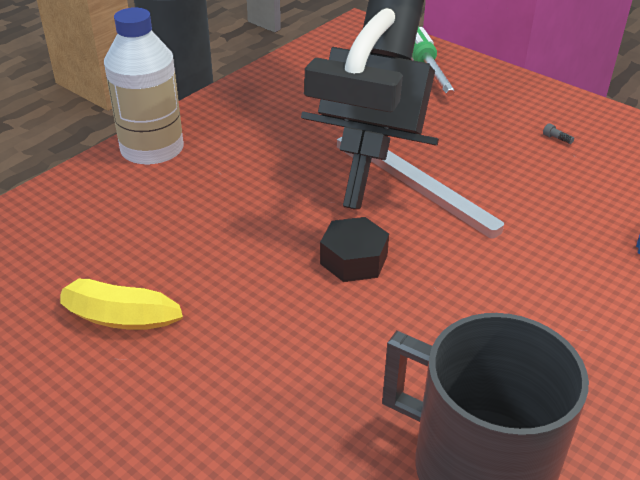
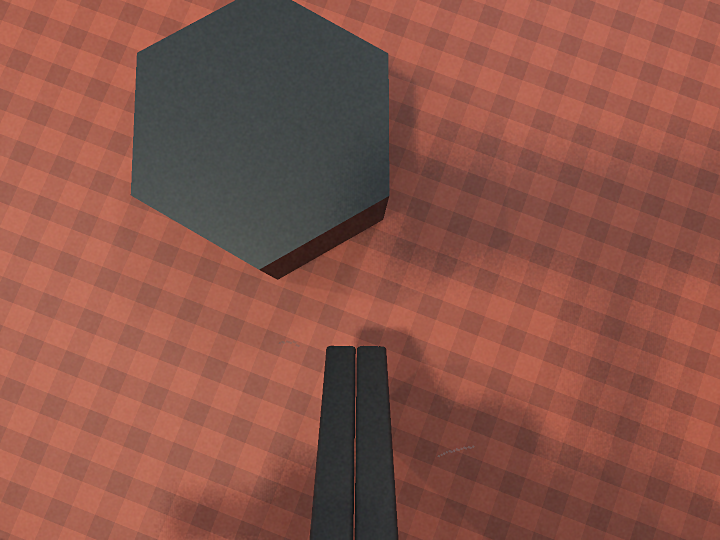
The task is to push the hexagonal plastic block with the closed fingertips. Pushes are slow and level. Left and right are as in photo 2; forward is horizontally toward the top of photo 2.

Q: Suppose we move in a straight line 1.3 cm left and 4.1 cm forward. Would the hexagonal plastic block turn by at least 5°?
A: No.

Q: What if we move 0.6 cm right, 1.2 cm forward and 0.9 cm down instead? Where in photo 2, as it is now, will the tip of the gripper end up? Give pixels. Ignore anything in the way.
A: [382, 323]

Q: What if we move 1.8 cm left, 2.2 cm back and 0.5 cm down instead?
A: [269, 488]

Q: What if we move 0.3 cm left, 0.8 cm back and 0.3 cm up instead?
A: [342, 422]
